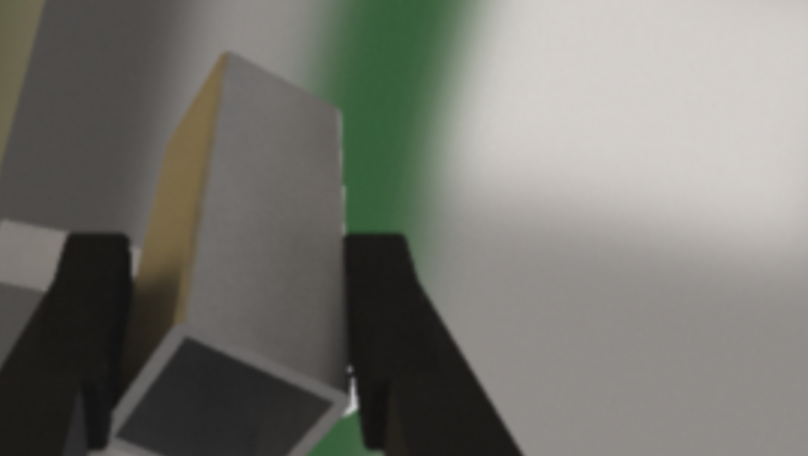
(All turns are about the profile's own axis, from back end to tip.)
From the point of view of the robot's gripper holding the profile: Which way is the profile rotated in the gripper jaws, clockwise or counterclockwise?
clockwise
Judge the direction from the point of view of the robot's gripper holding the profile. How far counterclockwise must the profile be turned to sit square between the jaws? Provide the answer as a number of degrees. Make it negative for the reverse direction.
29
